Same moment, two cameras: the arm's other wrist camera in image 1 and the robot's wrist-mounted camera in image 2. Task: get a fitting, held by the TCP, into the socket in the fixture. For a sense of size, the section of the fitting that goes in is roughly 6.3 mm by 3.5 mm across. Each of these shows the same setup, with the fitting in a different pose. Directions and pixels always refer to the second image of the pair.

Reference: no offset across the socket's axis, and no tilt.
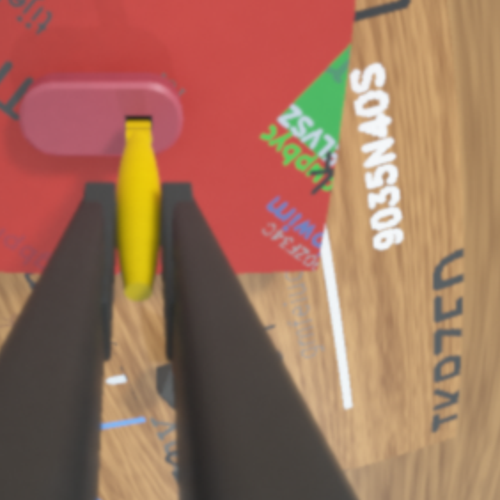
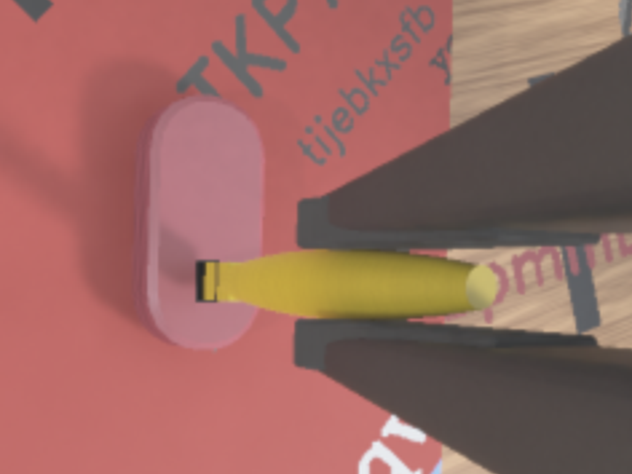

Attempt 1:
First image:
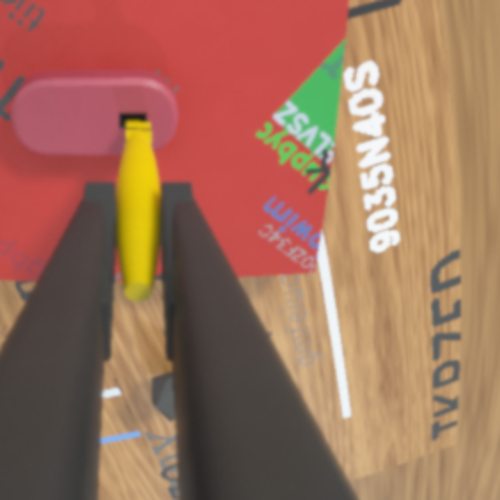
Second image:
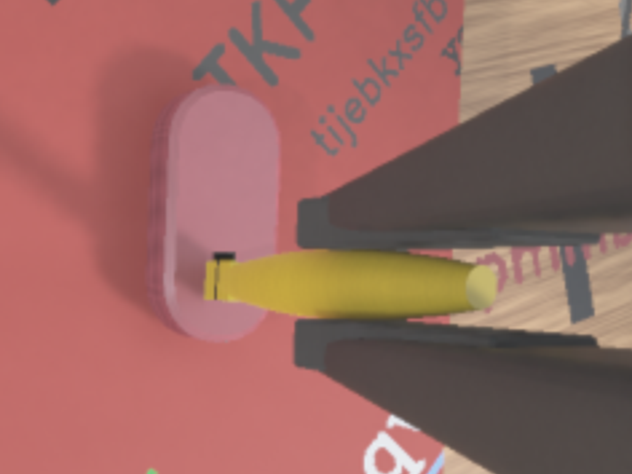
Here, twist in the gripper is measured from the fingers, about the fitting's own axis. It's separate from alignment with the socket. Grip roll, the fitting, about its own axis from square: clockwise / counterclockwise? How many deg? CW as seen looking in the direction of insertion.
clockwise, 3°

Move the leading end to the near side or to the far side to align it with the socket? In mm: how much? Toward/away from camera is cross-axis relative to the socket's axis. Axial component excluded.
far side, 1.8 mm

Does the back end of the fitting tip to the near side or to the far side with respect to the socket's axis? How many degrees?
near side, 2°

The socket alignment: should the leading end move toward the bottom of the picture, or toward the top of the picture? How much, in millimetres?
up, 1.5 mm
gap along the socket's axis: 0.3 mm

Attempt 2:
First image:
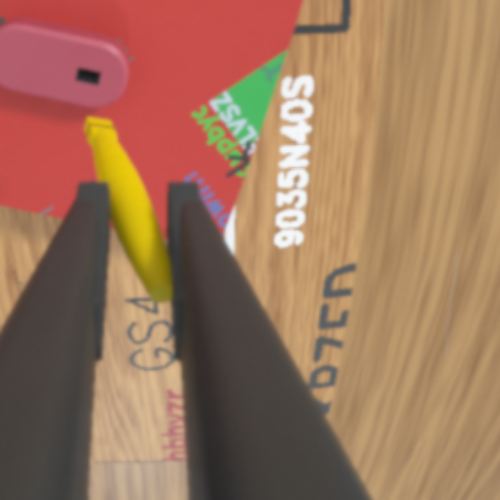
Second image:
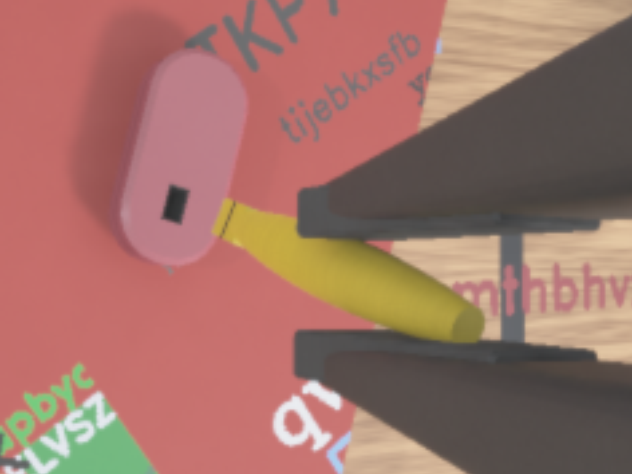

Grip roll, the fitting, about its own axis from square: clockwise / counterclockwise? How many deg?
clockwise, 17°

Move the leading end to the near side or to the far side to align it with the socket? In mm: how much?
far side, 3.3 mm

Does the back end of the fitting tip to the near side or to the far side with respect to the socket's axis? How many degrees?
near side, 5°

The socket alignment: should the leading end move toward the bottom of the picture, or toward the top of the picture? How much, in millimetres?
up, 3.8 mm
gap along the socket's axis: 28.6 mm

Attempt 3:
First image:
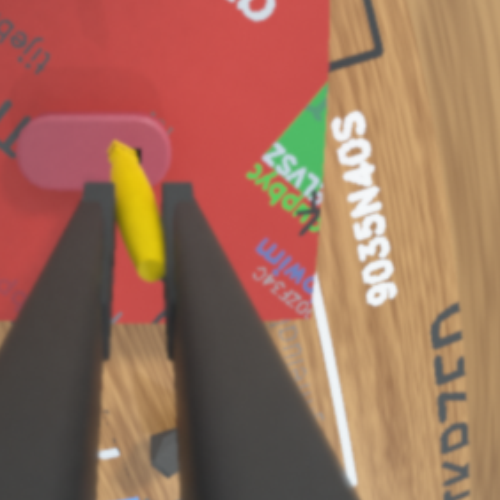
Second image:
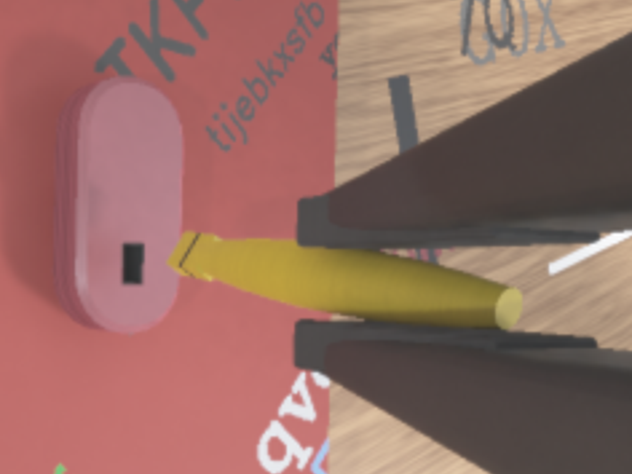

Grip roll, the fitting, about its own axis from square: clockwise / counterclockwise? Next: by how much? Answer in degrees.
clockwise, 31°

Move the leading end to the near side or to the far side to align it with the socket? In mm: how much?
near side, 3.6 mm

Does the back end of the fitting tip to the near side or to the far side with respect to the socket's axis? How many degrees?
near side, 5°

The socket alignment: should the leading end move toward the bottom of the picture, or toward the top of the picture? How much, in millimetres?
down, 1.8 mm
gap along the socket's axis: 9.0 mm

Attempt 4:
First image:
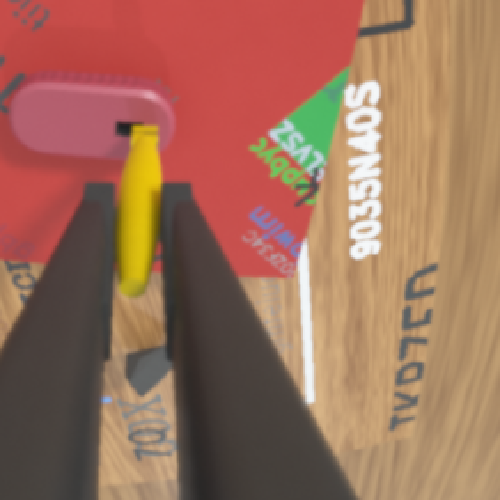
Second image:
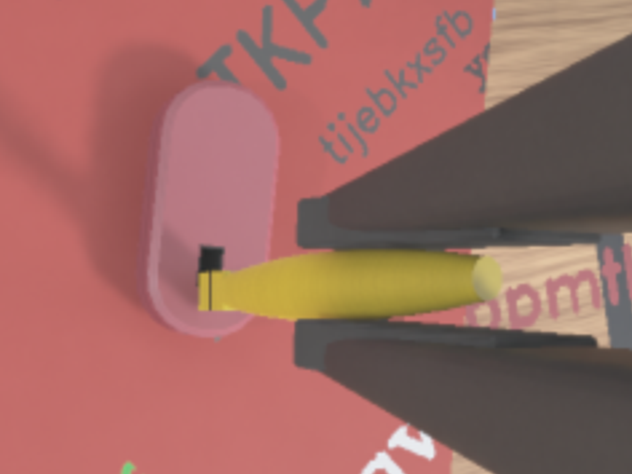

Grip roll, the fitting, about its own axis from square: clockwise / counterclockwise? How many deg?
0°

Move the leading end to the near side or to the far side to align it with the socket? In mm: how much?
far side, 0.6 mm

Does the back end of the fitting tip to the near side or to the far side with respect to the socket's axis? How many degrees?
far side, 6°

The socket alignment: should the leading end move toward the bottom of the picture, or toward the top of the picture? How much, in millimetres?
up, 4.3 mm
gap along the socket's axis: 0.4 mm
